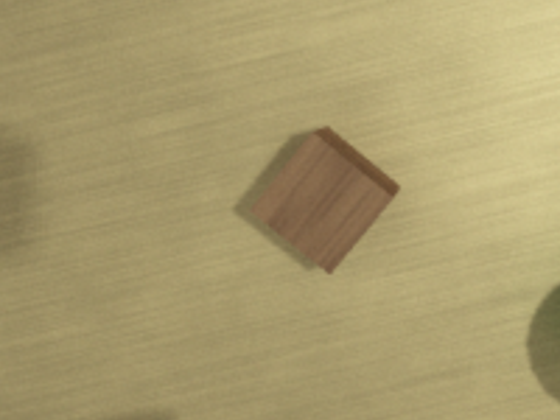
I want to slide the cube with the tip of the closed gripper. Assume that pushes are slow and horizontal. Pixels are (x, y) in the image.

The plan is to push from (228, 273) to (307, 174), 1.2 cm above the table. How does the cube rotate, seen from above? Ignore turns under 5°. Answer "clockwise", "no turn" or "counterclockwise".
clockwise
